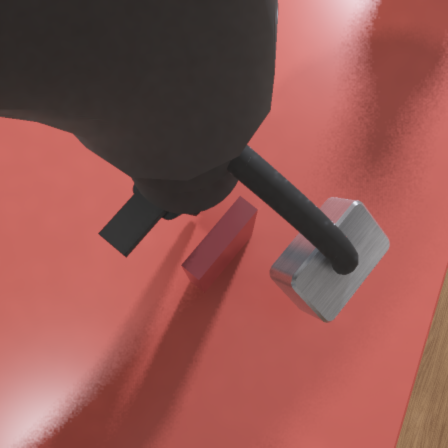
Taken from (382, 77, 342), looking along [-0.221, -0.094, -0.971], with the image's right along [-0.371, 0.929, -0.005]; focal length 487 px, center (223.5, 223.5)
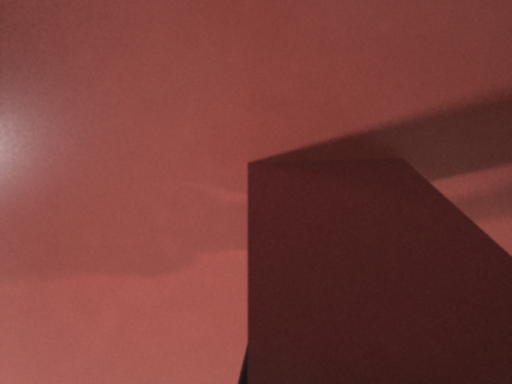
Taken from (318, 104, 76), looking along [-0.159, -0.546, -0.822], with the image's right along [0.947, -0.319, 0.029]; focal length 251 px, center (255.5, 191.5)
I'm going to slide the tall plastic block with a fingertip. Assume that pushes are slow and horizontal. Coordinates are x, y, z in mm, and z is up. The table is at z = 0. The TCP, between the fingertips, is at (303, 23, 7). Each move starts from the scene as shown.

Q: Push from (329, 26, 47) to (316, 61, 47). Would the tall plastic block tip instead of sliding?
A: Yes.

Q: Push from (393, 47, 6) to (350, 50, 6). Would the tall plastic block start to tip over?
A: No.

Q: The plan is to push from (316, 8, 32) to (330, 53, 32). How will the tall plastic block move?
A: It starts to tip over.

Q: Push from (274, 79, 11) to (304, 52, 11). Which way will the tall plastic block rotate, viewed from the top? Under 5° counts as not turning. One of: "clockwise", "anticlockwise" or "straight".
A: anticlockwise

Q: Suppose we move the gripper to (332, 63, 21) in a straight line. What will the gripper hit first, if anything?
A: The tall plastic block

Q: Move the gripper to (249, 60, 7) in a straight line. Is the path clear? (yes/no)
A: yes

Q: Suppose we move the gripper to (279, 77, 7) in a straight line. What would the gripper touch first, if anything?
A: The tall plastic block

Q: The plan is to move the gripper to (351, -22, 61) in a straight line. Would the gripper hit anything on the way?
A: No
